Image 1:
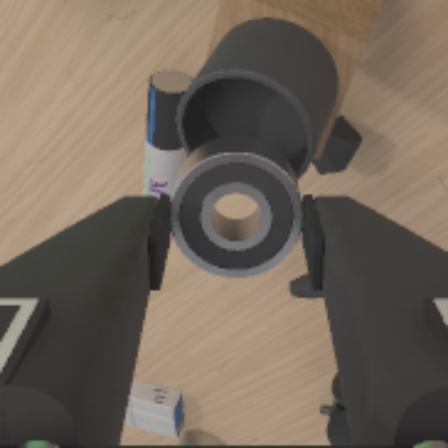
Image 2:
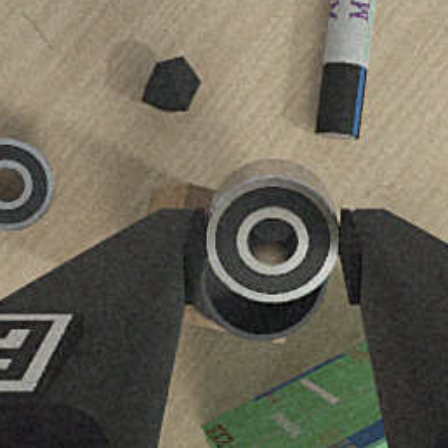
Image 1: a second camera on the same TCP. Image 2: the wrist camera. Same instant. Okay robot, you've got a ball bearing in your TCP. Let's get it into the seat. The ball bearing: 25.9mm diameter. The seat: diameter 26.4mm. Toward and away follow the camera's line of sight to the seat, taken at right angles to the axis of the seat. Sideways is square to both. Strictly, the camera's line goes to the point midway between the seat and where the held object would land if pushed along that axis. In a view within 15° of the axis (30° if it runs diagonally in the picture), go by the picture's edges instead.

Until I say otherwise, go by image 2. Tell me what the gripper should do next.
Tilt the ball bearing's tail end 22 degrees toward the top of the picture and 14 degrees away from the viewer, pivoting on its leading end. Move the ball bearing 11.1 mm toward the bottom of the picture and 2.0 mm away from the viewer. Then guide it straight in.

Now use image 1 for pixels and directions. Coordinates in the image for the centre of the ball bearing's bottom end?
(236, 196)

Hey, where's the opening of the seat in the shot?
(243, 136)

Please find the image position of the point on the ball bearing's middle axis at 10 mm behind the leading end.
(236, 213)

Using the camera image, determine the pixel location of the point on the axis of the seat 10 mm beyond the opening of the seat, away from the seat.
(228, 163)

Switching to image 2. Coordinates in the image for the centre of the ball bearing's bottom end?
(272, 219)

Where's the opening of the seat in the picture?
(265, 272)

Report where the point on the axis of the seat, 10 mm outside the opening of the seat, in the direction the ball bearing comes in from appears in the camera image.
(279, 276)

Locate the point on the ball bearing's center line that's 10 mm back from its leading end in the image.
(272, 237)

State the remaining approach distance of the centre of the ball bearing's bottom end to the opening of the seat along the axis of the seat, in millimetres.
5.7 mm

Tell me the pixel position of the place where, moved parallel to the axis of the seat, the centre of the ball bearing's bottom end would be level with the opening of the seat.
(264, 219)

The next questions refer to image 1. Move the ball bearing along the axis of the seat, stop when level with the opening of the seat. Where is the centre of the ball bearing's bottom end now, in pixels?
(244, 180)
